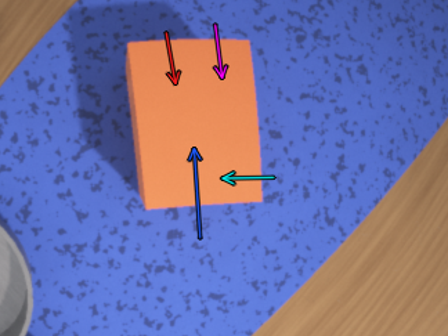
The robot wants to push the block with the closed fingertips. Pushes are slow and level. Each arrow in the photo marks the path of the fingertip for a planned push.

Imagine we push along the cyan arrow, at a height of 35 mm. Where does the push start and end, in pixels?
From (273, 177) to (222, 178)

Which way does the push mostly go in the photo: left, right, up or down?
left

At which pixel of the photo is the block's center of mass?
(188, 124)

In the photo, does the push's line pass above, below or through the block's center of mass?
Below it

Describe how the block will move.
It slides, and turns clockwise by about 20° (seen from above).
